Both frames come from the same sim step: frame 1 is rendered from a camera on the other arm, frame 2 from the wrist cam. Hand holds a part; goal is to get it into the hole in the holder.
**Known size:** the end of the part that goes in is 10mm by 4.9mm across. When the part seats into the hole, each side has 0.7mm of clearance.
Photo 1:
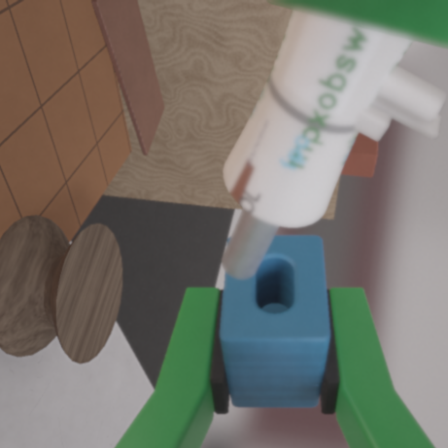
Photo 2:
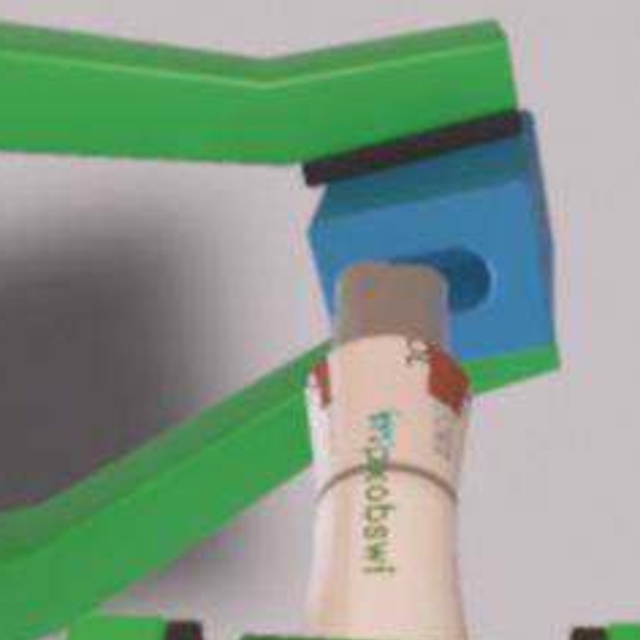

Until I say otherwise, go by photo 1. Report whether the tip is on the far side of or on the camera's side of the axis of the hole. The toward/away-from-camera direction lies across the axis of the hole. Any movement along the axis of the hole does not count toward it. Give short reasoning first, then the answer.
Photo 1: tip at (244, 254), hole at (275, 282)
Photo 2: tip at (392, 284), hole at (432, 287)
Let g be the gap along the axis, d the offset away from photo 1's camera, and s the offset to the right in photo 1
s ≈ -4.4 mm
In photo 1 it looks 4.0 mm out along the axis: 0.62 g + 0.79 d + 0.04 s = 4.0
In photo 2 it looks -3.5 mm across the axis (right is positive): 0.91 d + 0.42 s = -3.5
Solving: g = 9.0 mm, d = -1.8 mm
Answer: camera's side
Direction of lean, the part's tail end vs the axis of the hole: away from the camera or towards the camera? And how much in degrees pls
1 degree towards
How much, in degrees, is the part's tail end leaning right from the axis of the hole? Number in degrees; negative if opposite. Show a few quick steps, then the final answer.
Tip at (244, 254)
30 mm back along its center line: (335, 58)
If it were straight, that would be at (228, 40)
The difference has a component of 107.4 px right
At about 10.58 px/mm, that's 107.4 / 10.58 = 10.2 mm
Its tail end leans asin(10.2 / 30) = 20° that way, so its tip points left
Answer: 20
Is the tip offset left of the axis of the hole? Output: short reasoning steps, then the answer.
Tip at (244, 254), hole at (275, 282)
Gap along the axis ≈ 9.0 mm
Pushed straight in, it lands at (247, 292)
Its miss has a component of 28.0 px left
Scale that way ≈ 6.34 px/mm
Offset = 28.0 / 6.34 = 4.4 mm
Answer: yes
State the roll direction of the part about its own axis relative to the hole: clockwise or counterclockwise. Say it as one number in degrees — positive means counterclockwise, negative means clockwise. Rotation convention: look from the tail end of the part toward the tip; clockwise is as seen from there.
-18
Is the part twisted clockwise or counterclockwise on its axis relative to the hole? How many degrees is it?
18 degrees clockwise
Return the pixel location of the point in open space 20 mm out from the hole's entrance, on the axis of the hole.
(275, 184)
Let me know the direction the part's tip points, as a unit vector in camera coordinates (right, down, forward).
[-0.34, 0.57, 0.75]
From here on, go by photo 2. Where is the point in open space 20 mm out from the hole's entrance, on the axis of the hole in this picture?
(414, 379)
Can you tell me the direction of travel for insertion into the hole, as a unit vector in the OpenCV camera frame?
[0.11, -0.61, 0.78]
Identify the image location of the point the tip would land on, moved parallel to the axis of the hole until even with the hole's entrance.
(401, 247)
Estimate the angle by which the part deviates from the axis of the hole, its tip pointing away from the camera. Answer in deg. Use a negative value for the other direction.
-18
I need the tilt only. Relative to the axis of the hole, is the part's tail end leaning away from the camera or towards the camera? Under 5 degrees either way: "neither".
away
